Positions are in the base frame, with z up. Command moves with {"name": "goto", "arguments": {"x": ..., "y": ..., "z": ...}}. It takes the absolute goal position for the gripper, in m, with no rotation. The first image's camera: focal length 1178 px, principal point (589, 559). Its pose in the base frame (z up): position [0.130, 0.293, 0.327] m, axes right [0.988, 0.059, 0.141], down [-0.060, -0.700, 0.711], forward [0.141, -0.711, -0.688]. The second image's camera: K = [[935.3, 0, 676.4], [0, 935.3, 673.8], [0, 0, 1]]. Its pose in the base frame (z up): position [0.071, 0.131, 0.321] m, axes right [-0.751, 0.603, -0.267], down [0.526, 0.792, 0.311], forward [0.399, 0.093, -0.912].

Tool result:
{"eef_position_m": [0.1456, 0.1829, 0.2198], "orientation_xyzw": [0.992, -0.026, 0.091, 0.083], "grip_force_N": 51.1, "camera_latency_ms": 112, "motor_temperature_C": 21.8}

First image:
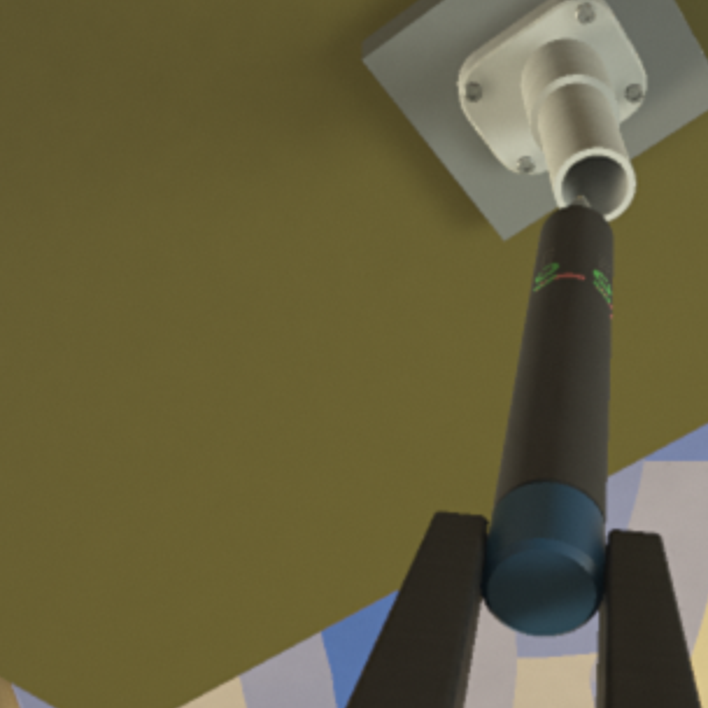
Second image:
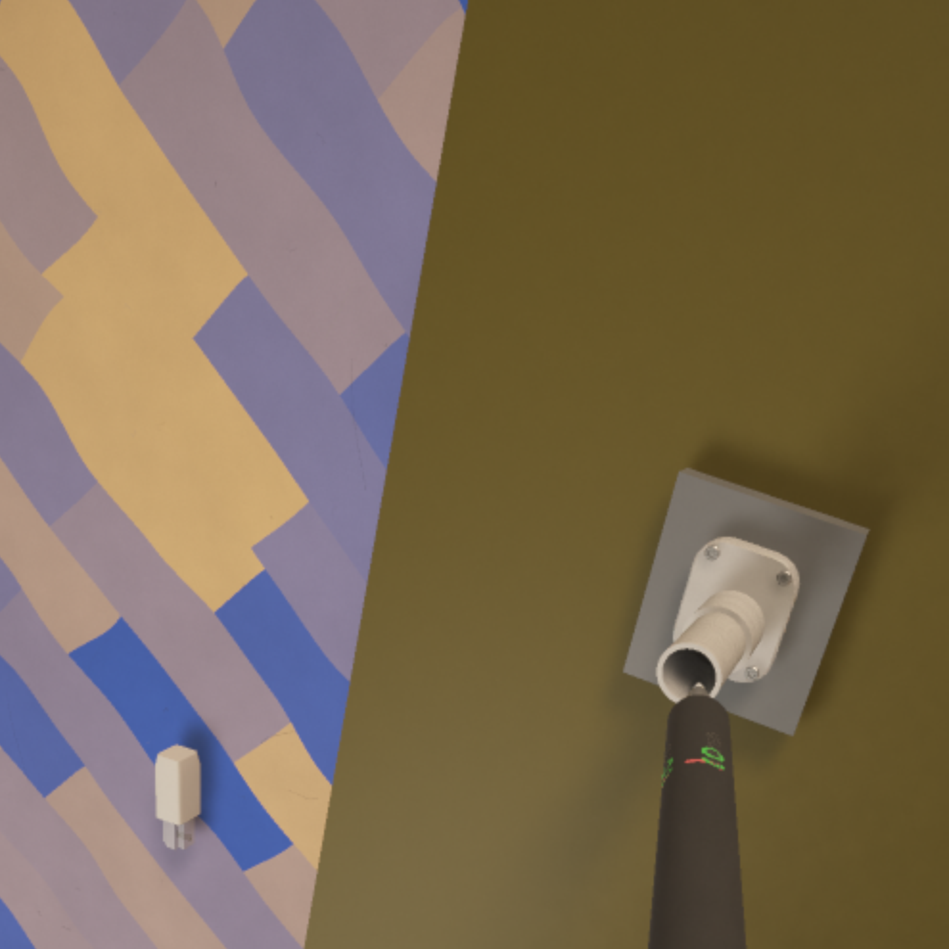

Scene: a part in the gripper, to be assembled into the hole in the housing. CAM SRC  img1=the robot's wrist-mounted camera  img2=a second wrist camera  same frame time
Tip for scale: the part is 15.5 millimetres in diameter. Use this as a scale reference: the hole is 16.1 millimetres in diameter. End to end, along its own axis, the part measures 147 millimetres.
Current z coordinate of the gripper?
0.2198
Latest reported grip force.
51.1 N
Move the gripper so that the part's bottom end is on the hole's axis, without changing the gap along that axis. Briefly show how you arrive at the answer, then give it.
Now at [0.1456, 0.1829, 0.2198]
Move by [0.0049, -0.0027, 0.0000]
x: 0.1456 + 0.0049 = 0.1505
y: 0.1829 - 0.0027 = 0.1802
z: 0.2198 + 0.0000 = 0.2198
=> {"name": "goto", "arguments": {"x": 0.1505, "y": 0.1802, "z": 0.2198}}
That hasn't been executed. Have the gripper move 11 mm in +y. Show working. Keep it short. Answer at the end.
Now at [0.1456, 0.1829, 0.2198]
Move by [0.0000, 0.0110, 0.0000]
x: 0.1456 + 0.0000 = 0.1456
y: 0.1829 + 0.0110 = 0.1939
z: 0.2198 + 0.0000 = 0.2198
=> {"name": "goto", "arguments": {"x": 0.1456, "y": 0.1939, "z": 0.2198}}
